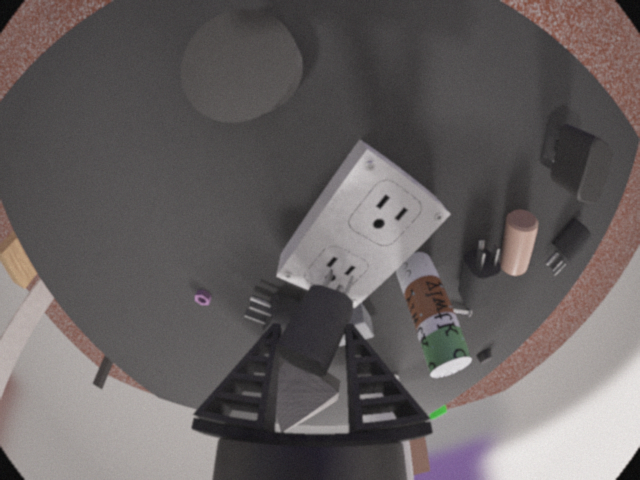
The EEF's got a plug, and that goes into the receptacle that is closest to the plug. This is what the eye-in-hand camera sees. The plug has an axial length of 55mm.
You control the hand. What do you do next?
Swing the plug's back end 25° right and 5° toward the camera, pivoting on its tip. Turn it 32° clockwise, as seen from its back end. Move the plug 3.0 mm left and 5.3 mm toward the camera. Then slide it straight in.
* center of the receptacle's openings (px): [336, 271]
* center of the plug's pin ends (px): [341, 280]
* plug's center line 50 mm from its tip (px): [305, 353]
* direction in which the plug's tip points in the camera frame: [0.41, -0.63, 0.66]
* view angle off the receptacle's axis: 44°
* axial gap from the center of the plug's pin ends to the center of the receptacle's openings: 2.6 mm
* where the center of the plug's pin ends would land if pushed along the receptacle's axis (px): [341, 277]
